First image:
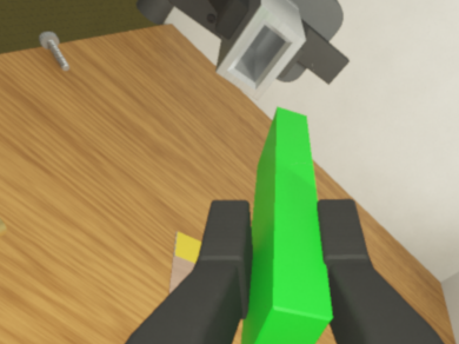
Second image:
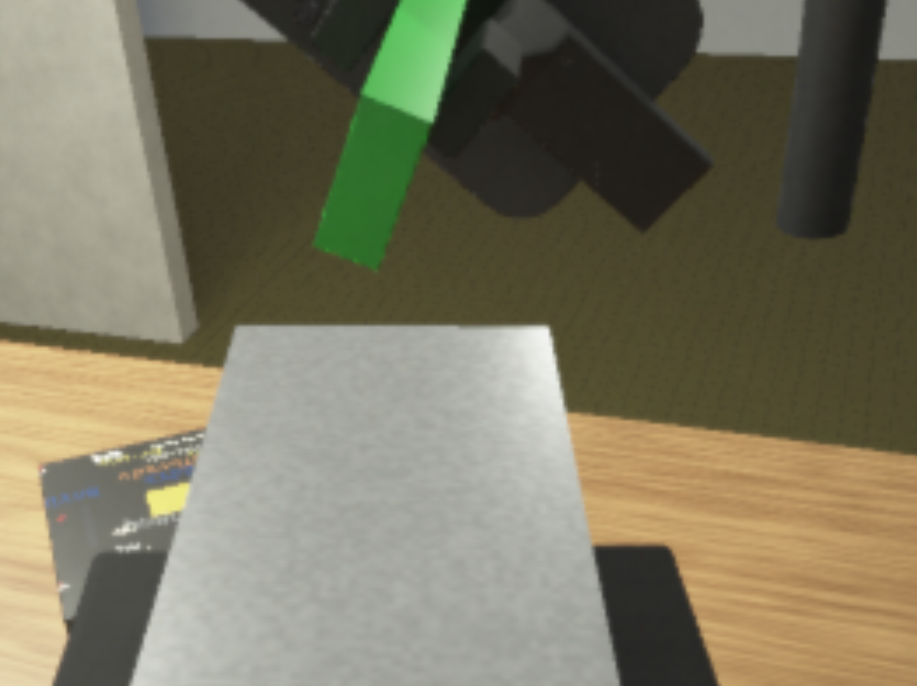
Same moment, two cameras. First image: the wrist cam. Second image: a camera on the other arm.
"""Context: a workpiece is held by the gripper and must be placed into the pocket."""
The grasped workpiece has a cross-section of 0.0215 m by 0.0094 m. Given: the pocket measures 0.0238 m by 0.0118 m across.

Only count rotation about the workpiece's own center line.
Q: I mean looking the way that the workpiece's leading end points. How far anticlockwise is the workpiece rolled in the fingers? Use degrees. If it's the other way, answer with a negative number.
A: -19
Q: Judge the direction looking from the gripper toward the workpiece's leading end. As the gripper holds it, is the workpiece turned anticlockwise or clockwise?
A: clockwise
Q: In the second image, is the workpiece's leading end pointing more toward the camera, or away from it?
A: toward
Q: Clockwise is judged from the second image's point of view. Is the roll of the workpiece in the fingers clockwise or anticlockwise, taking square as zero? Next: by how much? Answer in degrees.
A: anticlockwise, 19°
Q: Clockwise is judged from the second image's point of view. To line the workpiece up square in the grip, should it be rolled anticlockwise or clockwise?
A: clockwise
